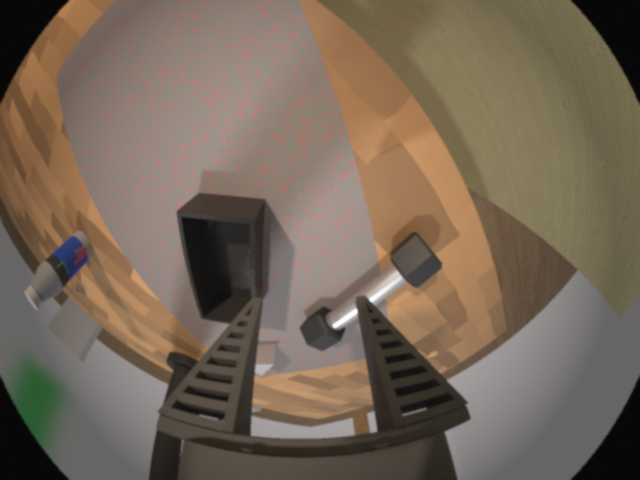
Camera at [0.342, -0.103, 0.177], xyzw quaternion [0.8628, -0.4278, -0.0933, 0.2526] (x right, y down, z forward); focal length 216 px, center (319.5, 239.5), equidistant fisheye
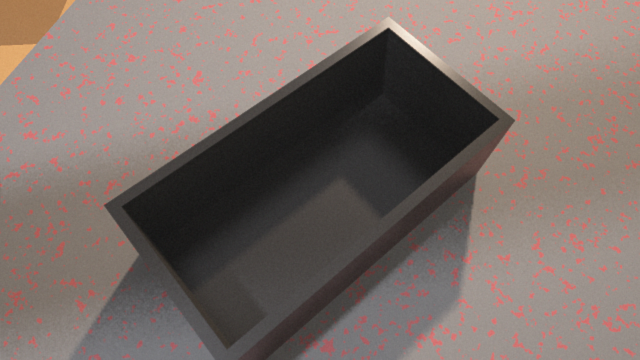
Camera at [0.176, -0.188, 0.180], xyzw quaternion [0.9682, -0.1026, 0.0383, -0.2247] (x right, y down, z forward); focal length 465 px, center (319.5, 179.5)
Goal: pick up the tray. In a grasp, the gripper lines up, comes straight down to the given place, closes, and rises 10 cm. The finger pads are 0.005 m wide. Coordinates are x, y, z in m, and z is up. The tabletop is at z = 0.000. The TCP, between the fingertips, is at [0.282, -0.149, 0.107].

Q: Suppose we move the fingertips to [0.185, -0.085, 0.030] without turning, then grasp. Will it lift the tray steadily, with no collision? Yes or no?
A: Yes

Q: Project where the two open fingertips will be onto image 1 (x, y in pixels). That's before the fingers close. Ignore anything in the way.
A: [174, 264] and [213, 265]

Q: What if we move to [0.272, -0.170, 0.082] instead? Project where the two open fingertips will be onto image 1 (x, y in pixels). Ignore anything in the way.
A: [289, 293] and [361, 291]

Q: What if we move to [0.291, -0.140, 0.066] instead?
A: [267, 235] and [342, 234]
